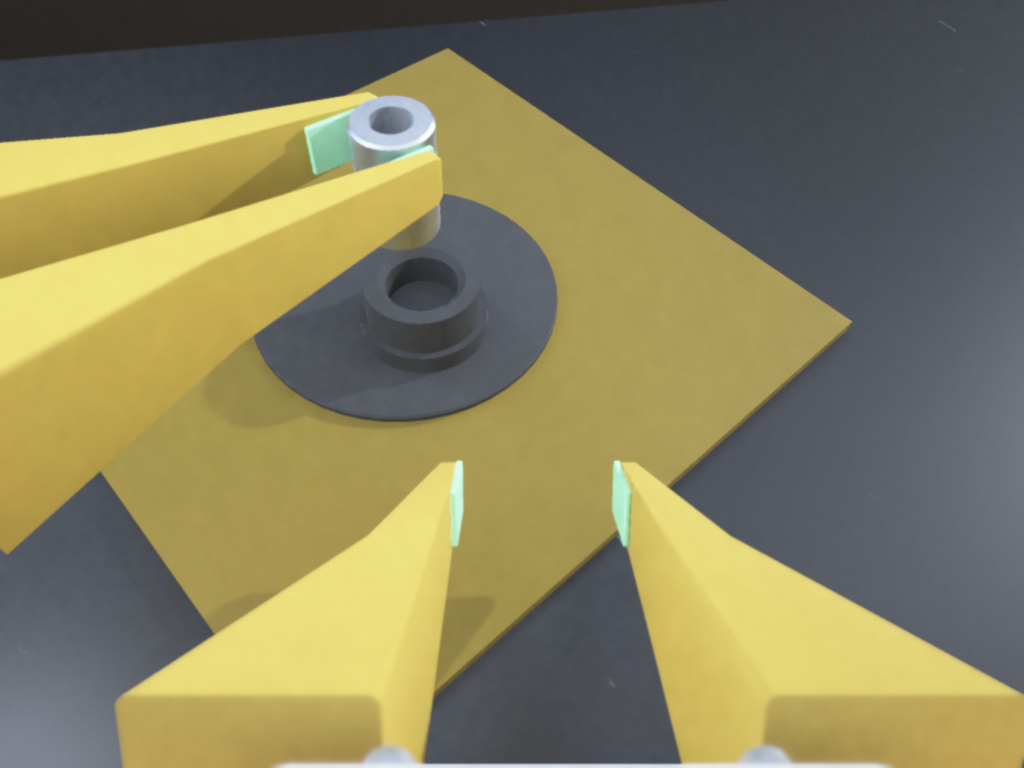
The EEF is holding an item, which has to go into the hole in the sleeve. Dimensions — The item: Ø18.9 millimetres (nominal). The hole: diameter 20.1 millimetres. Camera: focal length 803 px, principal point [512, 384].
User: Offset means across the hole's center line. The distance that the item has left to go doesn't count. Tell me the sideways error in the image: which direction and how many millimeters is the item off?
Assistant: Left, 3.6 mm

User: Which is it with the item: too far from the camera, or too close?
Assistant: Too close to the camera, 4.1 mm.
